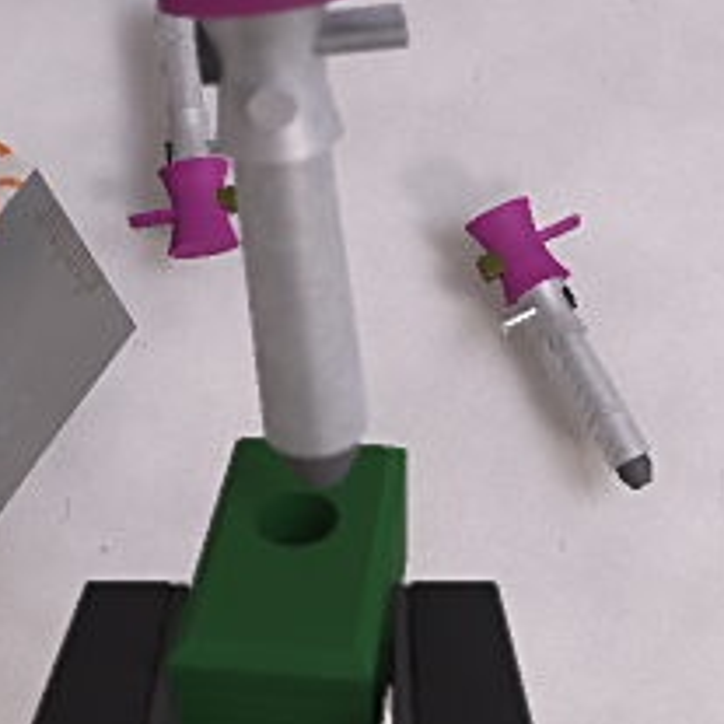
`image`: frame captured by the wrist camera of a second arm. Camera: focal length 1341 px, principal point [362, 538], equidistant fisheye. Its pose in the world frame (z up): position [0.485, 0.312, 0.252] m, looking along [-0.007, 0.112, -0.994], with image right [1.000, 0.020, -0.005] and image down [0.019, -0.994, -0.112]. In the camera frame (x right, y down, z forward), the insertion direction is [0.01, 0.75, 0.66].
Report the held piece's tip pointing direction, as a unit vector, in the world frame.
[0.09, -0.67, -0.74]
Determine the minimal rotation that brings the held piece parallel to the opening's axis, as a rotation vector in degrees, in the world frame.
[0, 3, -3]
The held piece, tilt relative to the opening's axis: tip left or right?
Right
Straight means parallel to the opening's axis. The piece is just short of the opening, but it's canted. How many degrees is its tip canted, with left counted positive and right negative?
-4°
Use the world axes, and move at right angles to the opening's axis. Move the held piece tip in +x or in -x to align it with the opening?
-x
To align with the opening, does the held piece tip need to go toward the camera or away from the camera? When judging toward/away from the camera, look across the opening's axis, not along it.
Away
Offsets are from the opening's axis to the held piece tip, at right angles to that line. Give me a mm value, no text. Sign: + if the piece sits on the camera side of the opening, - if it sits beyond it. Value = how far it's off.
2.0
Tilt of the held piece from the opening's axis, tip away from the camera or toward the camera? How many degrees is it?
0°
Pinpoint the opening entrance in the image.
[296, 517]
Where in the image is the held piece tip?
[322, 473]
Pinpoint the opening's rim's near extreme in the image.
[297, 546]
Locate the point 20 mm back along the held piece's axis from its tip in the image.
[295, 265]
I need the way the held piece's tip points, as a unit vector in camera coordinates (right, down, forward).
[0.08, 0.75, 0.66]
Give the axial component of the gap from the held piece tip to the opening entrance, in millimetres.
6.4 mm
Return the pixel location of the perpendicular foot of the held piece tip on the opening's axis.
[292, 460]
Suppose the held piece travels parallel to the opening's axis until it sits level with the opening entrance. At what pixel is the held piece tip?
[325, 531]
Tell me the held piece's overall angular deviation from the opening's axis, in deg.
4°
